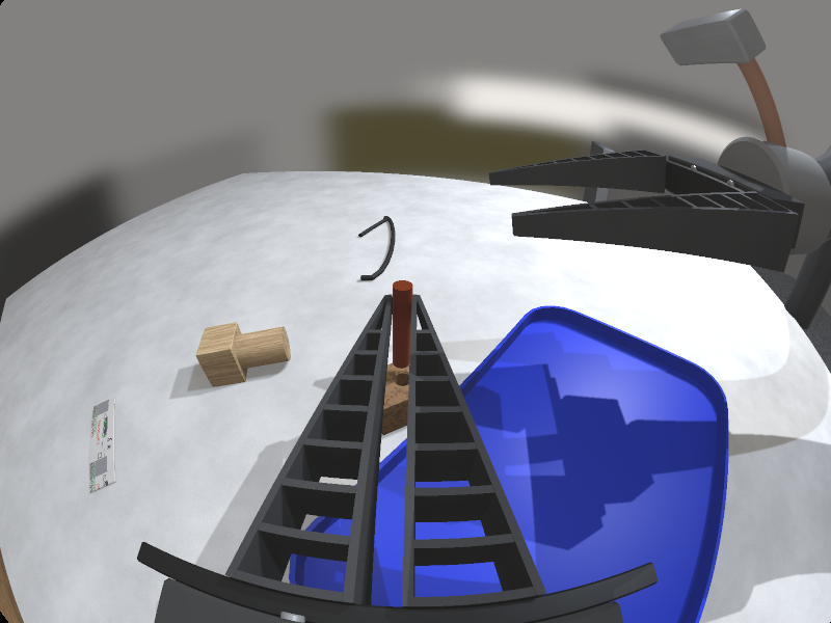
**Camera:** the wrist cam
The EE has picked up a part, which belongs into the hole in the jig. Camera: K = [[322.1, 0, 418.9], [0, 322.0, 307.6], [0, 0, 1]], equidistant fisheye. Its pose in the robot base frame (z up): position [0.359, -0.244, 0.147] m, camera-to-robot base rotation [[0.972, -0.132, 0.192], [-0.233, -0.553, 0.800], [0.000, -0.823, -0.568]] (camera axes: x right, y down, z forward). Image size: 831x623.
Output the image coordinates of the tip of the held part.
(401, 362)
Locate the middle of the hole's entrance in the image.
(402, 378)
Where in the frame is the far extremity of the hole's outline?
(402, 372)
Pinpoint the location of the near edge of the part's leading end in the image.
(401, 368)
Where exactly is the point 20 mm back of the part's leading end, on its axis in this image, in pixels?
(401, 332)
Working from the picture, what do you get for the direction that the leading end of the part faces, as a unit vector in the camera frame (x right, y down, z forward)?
[-0.05, 0.82, 0.57]
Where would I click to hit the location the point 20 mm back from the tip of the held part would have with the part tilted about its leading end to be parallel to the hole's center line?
(399, 332)
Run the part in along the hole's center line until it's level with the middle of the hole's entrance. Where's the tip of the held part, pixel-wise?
(401, 371)
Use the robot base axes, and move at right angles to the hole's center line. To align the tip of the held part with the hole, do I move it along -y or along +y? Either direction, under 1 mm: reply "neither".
-y
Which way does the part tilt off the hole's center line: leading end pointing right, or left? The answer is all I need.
left
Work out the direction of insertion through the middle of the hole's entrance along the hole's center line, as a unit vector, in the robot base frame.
[0.00, 0.00, -1.00]
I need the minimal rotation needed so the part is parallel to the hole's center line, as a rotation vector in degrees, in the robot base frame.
[-1, -3, 0]
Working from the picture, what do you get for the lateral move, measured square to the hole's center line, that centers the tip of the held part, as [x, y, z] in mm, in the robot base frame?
[-0.5, -4.8, 0.0]
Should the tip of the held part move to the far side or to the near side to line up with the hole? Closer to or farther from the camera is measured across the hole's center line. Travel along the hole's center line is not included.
near side
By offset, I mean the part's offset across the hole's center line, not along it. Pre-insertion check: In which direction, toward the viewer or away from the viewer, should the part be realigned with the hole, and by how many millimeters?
Toward the viewer, 4.8 mm
